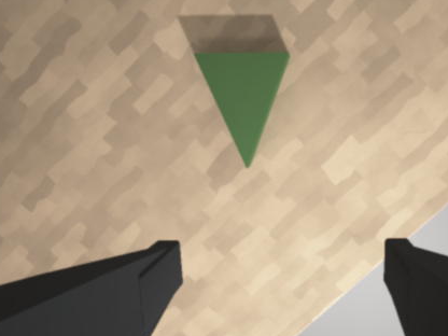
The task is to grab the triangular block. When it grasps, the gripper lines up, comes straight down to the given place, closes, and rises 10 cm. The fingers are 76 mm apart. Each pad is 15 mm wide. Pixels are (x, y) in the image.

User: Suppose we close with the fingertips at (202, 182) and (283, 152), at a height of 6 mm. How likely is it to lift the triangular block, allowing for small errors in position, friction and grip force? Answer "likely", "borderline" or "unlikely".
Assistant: borderline
